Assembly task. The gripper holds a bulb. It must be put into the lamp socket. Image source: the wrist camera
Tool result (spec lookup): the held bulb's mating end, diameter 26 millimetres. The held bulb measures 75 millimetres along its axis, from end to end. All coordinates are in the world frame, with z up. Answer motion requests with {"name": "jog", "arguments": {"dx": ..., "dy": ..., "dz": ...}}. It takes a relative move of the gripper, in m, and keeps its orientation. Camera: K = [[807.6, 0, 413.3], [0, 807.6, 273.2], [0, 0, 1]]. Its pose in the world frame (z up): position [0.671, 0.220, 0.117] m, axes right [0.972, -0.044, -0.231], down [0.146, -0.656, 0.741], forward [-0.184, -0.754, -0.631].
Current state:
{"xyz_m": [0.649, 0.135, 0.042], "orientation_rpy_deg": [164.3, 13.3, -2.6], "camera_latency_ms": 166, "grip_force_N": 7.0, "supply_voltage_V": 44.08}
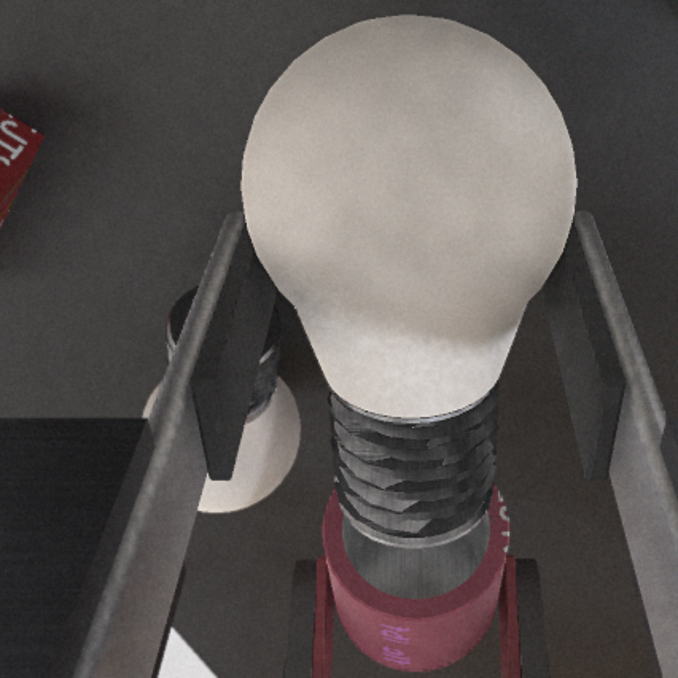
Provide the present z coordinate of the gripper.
0.042 m

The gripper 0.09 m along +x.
{"name": "jog", "arguments": {"dx": 0.090, "dy": 0.000, "dz": 0.000}}

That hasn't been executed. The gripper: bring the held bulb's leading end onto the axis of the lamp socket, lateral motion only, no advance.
{"name": "jog", "arguments": {"dx": -0.001, "dy": 0.000, "dz": -0.003}}
